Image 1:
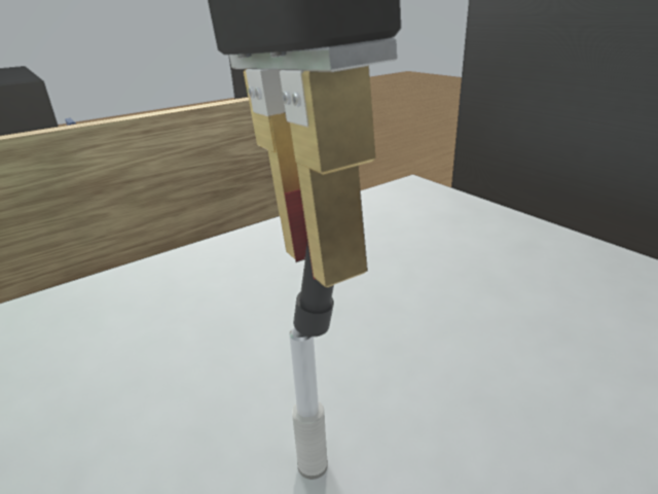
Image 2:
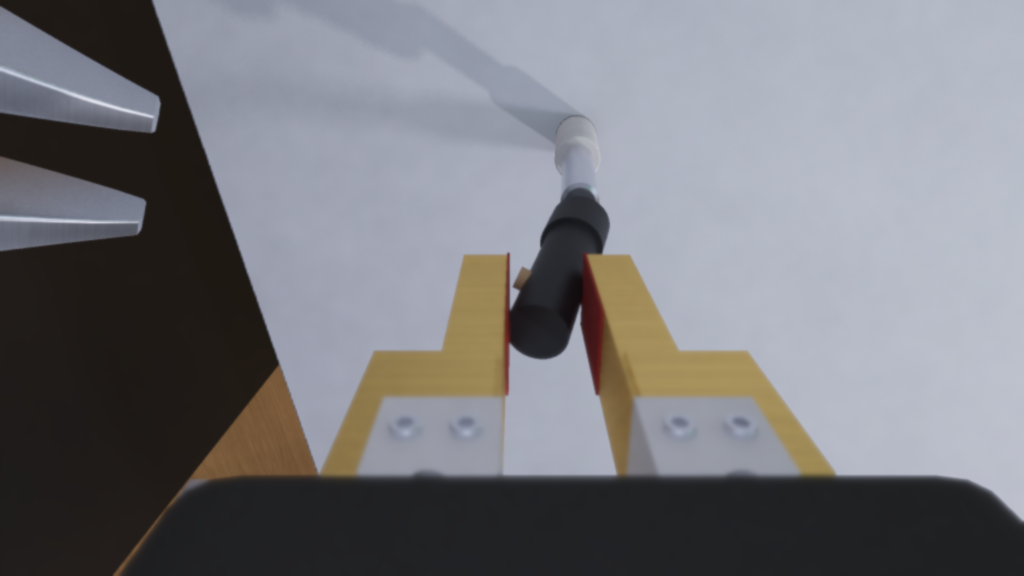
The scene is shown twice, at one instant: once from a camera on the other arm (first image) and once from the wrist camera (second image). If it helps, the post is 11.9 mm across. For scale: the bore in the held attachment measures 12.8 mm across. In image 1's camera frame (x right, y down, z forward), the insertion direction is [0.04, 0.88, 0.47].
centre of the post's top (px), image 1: (301, 331)
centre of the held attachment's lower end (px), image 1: (311, 323)
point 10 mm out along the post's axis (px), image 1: (299, 314)
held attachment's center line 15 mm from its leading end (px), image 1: (315, 300)
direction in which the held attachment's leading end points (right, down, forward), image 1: [-0.14, 0.81, 0.56]
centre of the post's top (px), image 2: (580, 202)
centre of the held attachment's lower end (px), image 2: (580, 223)
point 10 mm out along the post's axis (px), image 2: (580, 213)
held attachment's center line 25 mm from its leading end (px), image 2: (564, 263)
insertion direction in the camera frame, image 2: [0.08, -0.43, 0.90]
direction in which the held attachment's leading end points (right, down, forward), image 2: [0.26, -0.51, 0.82]
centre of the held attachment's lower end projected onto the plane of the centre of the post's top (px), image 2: (580, 221)
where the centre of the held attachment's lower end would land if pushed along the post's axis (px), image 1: (311, 327)
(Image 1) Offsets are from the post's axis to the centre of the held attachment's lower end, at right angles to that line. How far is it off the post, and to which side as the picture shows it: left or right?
5 mm to the right
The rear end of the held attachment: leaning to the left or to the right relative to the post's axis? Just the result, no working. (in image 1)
right
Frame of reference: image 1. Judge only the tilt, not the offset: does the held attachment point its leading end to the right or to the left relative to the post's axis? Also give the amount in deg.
left, 10°
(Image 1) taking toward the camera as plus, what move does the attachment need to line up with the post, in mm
+2 mm
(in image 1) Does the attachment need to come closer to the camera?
Yes.
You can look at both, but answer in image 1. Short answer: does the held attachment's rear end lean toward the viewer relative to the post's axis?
yes
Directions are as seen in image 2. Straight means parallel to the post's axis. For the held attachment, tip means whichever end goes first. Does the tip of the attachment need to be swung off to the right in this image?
No.
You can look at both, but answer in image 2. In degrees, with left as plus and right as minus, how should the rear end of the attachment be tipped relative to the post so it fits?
-11°
